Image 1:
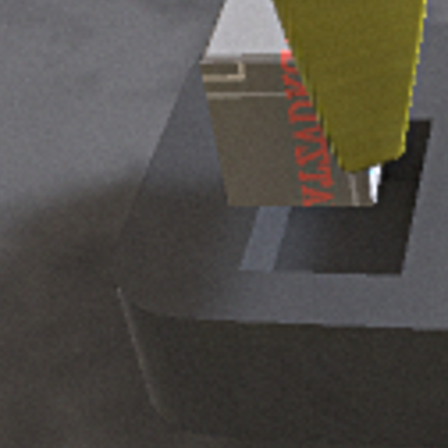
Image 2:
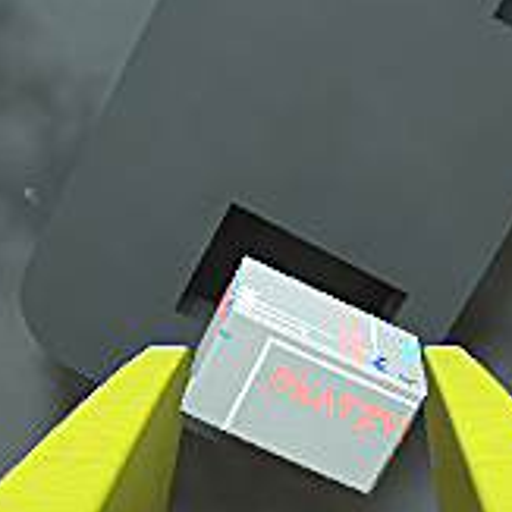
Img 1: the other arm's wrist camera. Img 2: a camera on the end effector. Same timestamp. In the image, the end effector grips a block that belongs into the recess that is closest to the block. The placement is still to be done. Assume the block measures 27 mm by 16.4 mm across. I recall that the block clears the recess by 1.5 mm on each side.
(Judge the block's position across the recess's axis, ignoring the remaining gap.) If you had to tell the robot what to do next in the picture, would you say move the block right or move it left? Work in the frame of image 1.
I'd say move it right.
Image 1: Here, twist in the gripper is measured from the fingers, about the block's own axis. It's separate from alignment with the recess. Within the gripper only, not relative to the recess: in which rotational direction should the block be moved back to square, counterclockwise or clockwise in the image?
Counterclockwise
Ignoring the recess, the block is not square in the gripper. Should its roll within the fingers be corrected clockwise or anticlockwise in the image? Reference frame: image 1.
Anticlockwise
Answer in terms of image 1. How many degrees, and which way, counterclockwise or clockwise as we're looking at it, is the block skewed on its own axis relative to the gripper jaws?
26.6 degrees clockwise
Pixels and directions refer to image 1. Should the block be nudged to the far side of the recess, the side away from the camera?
Yes
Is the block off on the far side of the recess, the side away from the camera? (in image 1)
No
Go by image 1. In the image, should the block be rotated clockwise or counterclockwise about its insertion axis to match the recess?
clockwise
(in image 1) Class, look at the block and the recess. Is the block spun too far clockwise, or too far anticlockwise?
anticlockwise
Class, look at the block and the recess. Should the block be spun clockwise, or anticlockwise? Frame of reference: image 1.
clockwise
